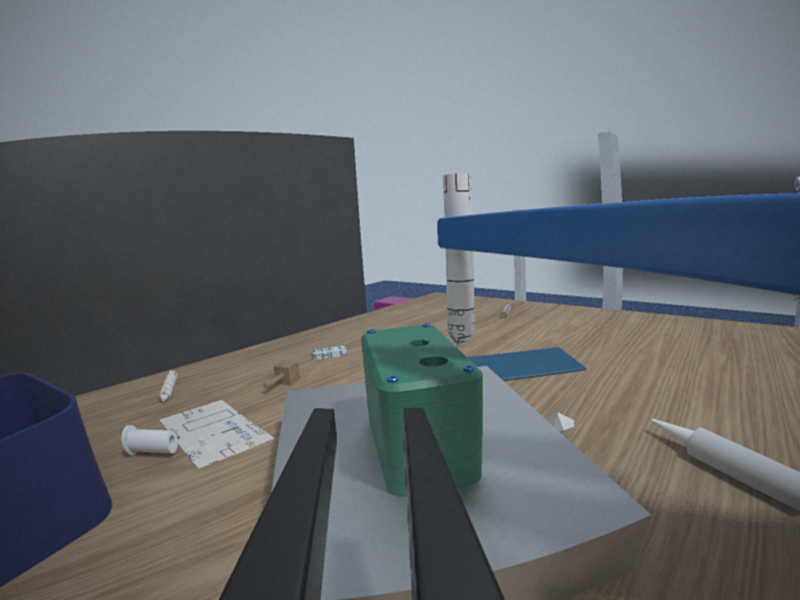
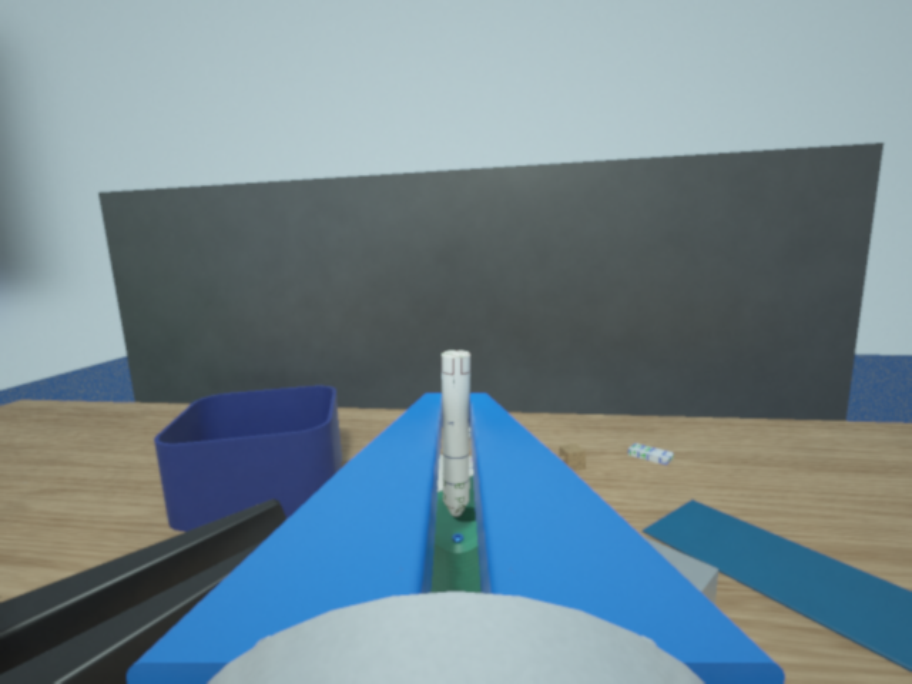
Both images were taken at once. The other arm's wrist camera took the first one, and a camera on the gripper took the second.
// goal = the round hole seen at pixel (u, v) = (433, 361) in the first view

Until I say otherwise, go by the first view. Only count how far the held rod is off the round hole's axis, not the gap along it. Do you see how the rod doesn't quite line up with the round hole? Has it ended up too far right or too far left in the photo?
It's ended up too far right.

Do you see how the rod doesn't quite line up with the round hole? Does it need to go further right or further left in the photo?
It needs to go further left.

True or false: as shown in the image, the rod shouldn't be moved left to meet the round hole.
False

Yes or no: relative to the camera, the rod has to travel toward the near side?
No

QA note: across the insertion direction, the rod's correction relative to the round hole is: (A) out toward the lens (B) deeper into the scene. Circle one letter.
B

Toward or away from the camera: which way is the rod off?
Toward the camera
